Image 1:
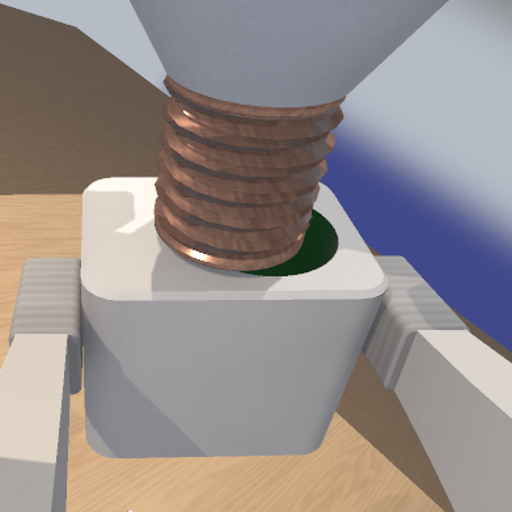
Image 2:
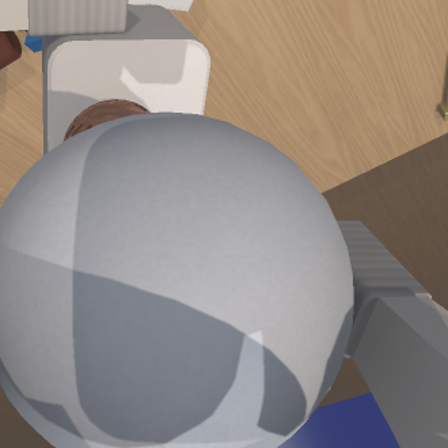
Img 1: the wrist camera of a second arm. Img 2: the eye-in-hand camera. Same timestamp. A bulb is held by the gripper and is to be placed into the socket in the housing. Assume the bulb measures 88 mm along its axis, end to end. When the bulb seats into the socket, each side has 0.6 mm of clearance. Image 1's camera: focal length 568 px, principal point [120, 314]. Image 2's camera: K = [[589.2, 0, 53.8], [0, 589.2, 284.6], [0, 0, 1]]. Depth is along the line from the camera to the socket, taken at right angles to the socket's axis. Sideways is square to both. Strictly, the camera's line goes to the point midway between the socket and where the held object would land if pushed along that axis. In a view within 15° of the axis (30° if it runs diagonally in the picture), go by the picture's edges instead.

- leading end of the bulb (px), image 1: [227, 228]
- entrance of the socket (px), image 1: [257, 229]
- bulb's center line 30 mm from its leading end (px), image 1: [263, 39]
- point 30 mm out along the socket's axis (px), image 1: [296, 46]
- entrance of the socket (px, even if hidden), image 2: [119, 168]
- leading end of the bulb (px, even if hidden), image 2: [112, 148]
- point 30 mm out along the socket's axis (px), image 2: [139, 228]
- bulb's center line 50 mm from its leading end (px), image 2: [146, 263]
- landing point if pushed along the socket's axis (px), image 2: [112, 146]
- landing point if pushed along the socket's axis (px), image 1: [226, 236]
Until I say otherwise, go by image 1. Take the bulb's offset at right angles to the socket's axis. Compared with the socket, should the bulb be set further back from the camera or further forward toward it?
Further back
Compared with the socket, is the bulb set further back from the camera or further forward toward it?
Further forward
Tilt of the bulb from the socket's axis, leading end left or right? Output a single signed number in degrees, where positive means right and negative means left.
-1
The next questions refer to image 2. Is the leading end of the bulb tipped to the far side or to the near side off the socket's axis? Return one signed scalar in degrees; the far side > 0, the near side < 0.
-1
